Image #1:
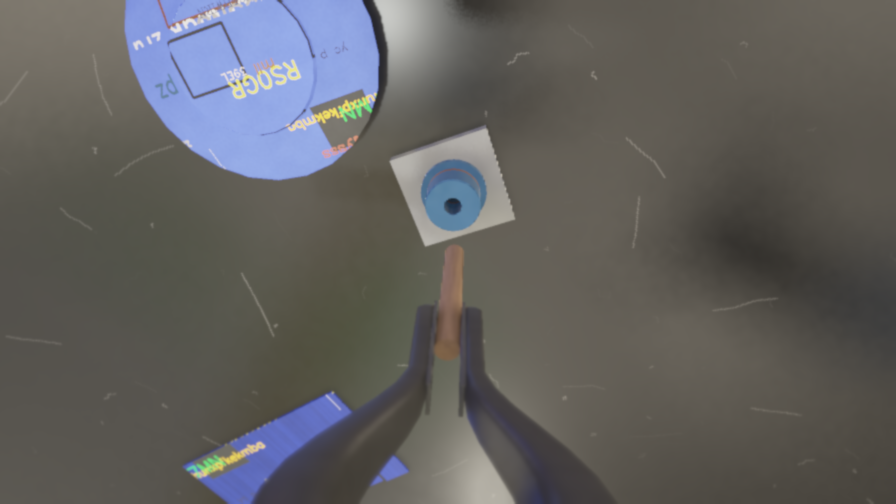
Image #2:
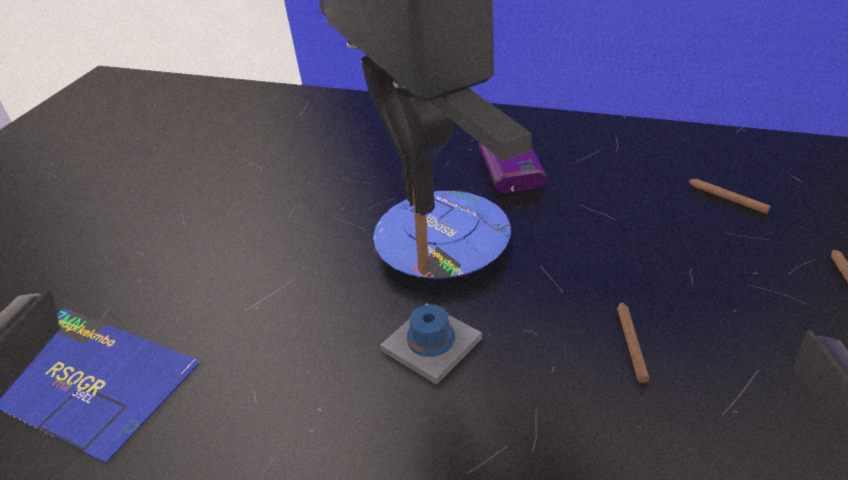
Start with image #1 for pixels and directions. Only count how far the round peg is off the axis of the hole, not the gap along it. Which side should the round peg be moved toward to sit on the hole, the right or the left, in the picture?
left
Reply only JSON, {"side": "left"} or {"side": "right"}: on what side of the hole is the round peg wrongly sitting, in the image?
{"side": "right"}
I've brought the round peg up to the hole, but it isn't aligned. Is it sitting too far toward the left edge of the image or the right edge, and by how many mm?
The right edge, 1.1 mm
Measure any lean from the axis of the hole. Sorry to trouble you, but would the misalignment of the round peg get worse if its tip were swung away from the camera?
Yes
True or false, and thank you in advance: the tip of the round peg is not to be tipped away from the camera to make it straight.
True
